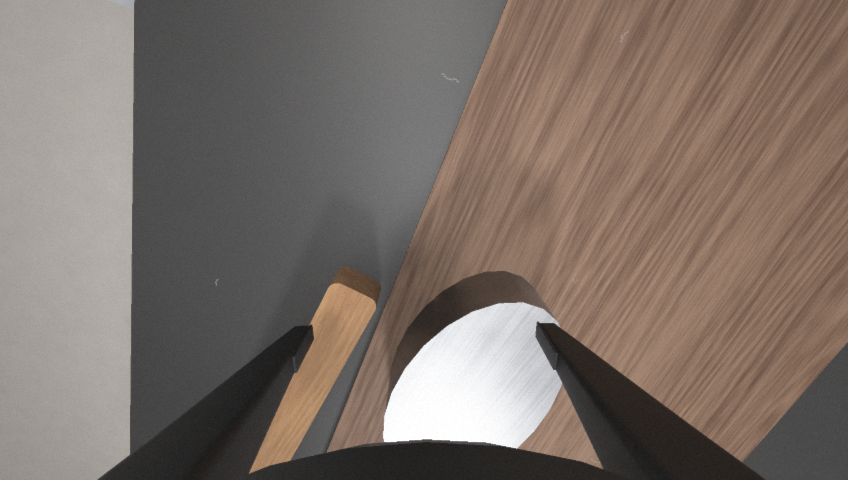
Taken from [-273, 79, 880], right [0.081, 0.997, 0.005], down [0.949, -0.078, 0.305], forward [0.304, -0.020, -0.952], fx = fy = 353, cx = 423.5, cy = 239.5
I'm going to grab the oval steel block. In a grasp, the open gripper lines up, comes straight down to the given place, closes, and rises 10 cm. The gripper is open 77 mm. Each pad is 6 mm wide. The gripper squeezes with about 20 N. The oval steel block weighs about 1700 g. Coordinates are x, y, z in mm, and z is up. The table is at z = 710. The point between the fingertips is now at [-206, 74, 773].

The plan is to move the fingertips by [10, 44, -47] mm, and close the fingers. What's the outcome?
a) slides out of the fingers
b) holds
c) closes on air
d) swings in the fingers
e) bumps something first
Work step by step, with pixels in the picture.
Open fingertips: [437, 288] and [598, 287]
Their height above the table: 17 mm
Way in: clear.
The fingers overlap it by 18 mm from their tips.
They meet a corner or a slope.
That's too steep for friction to hold.
Answer: a

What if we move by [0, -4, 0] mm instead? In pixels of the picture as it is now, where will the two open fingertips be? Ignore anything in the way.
[300, 332] and [522, 329]

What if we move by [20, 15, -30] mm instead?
[375, 329] and [548, 327]

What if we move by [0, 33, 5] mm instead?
[407, 333] and [640, 330]

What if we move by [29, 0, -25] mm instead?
[342, 357] and [517, 355]

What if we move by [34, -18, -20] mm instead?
[299, 377] and [478, 375]

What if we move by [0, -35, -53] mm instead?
[274, 277] and [431, 275]

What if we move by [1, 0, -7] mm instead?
[319, 323] and [529, 320]

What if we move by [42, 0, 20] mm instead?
[317, 477] and [552, 475]
